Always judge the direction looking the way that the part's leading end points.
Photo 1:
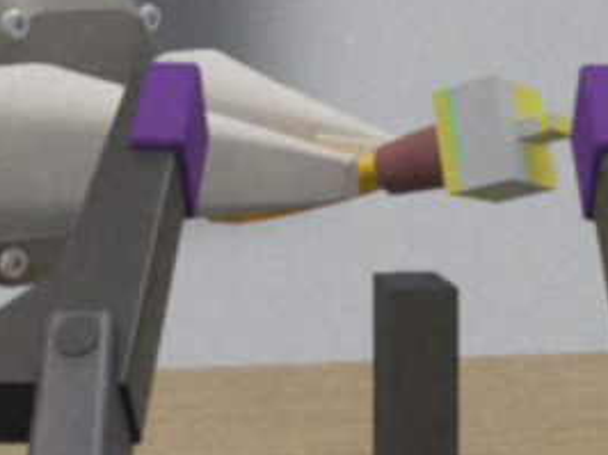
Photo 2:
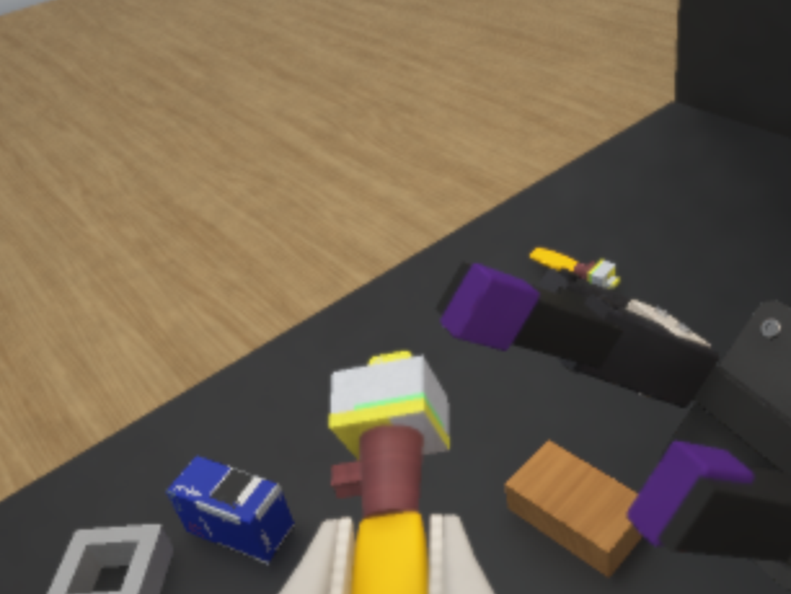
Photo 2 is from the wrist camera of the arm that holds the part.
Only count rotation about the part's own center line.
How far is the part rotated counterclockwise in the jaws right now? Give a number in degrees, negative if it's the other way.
14
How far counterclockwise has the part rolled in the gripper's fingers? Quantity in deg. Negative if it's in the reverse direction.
14
